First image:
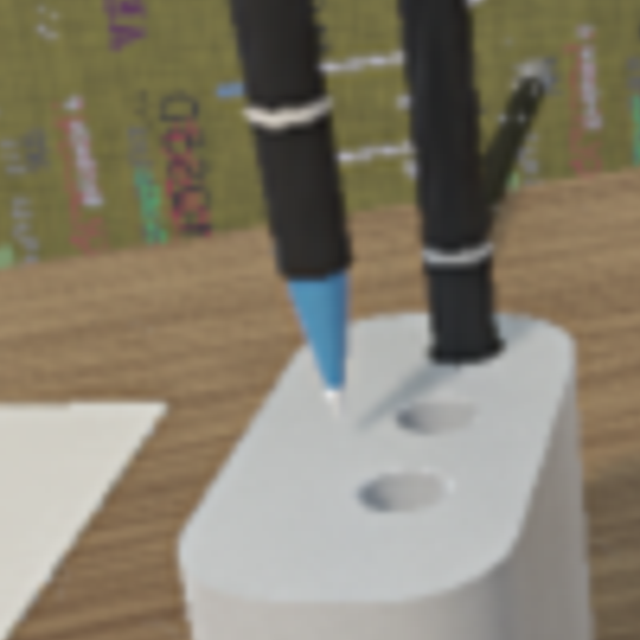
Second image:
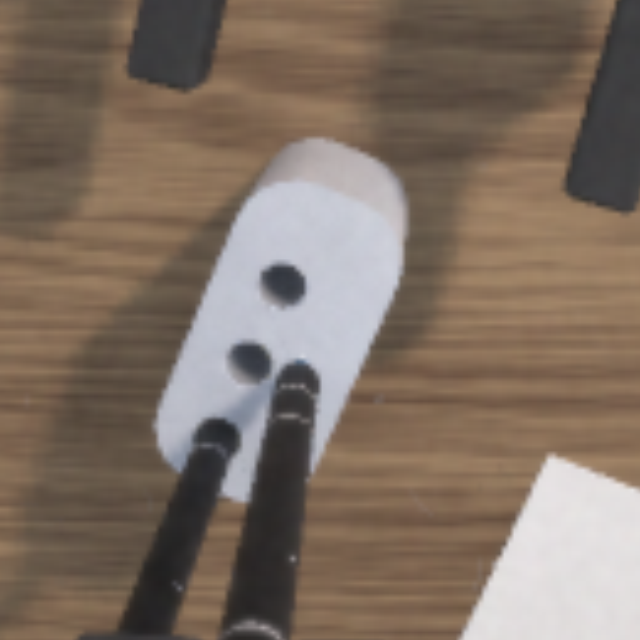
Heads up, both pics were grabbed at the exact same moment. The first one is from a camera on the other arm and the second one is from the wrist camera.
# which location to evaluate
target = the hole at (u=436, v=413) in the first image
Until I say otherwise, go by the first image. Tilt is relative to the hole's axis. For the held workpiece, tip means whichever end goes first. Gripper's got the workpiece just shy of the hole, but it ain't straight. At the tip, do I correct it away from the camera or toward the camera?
Toward
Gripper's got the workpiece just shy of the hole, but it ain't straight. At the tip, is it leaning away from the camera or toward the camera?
Away
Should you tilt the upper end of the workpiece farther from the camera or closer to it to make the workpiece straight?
farther
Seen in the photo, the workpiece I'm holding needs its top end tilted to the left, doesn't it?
No
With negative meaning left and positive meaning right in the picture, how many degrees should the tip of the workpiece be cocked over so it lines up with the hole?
-2.0°
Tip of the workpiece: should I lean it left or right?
Left.
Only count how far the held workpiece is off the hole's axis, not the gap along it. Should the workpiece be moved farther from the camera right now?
Yes
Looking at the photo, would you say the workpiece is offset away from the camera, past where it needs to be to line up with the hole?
No
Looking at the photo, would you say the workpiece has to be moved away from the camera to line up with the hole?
Yes
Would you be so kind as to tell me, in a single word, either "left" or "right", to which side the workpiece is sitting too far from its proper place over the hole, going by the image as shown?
left
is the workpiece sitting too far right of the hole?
no
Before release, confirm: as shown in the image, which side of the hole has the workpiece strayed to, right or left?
Left
